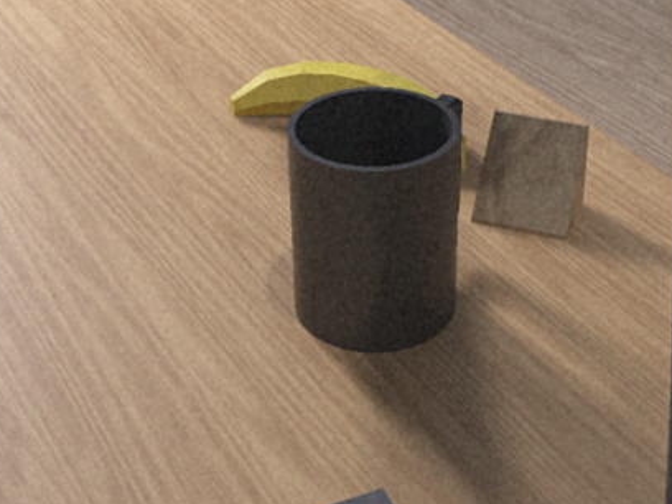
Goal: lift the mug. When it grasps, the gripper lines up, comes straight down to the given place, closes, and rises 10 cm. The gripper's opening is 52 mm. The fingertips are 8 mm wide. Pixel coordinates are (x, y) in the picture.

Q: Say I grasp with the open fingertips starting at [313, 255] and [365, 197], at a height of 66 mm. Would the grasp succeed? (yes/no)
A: yes
